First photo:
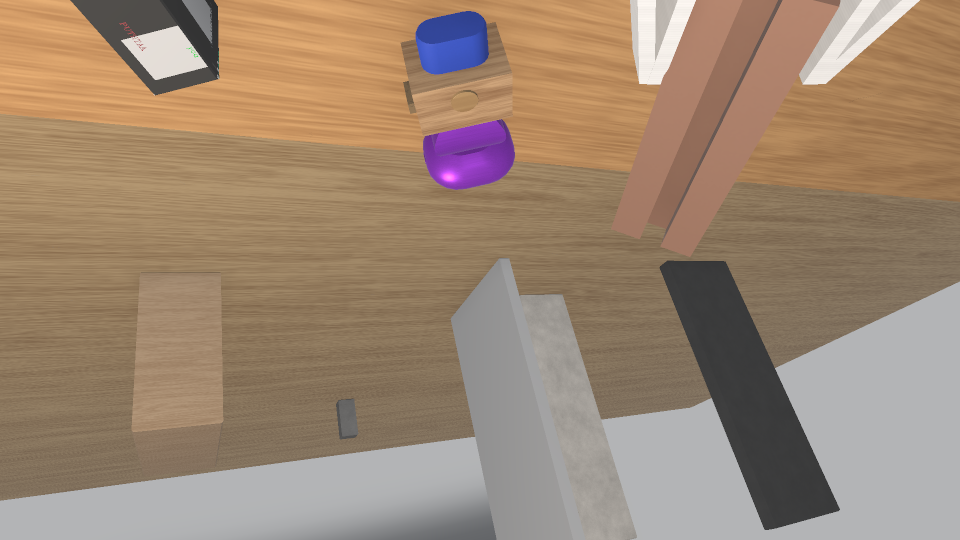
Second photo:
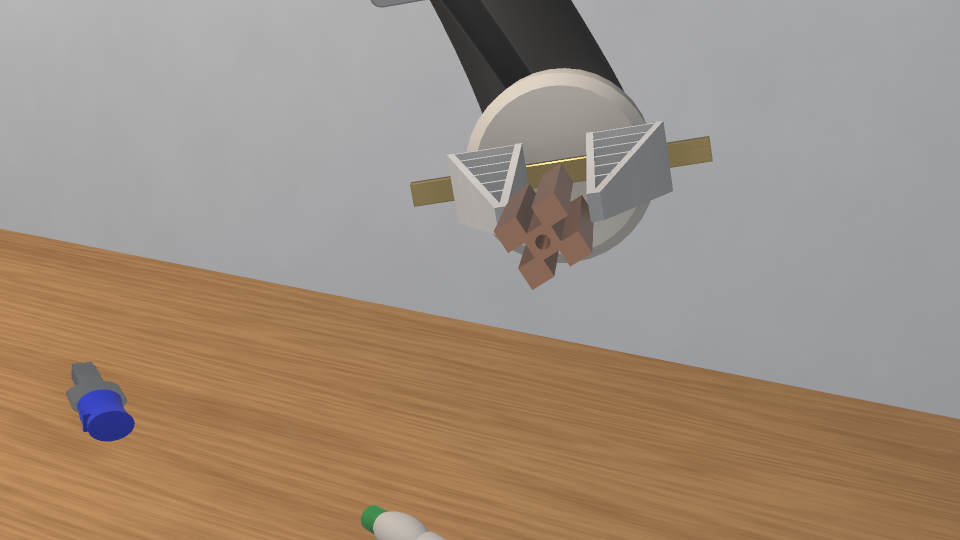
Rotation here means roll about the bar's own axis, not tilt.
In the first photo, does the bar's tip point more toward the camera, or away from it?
away

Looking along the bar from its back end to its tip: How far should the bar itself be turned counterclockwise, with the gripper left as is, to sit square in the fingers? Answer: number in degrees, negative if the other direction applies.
23.9
